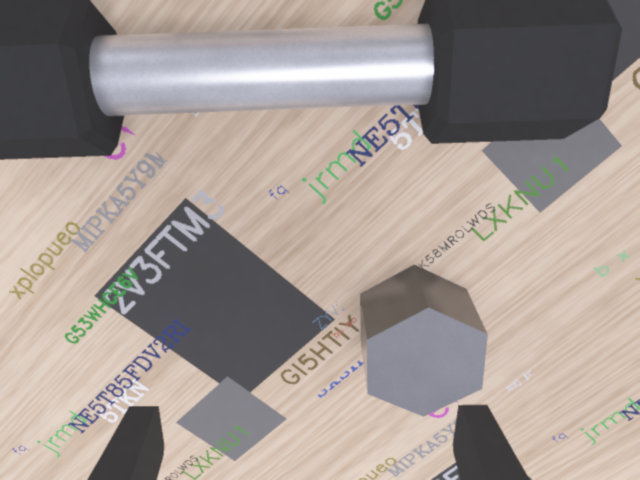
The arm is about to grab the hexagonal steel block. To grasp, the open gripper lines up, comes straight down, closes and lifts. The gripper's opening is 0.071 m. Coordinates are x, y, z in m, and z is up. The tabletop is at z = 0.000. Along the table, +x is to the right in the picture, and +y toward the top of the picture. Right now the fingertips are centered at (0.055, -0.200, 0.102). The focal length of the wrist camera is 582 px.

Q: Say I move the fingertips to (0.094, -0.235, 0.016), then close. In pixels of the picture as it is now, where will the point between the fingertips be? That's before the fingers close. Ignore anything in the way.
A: (407, 336)

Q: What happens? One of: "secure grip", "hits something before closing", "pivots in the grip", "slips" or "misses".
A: secure grip

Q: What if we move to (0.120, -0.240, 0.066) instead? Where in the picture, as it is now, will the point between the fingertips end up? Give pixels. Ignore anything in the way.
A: (508, 438)

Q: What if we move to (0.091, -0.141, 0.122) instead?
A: (522, 247)
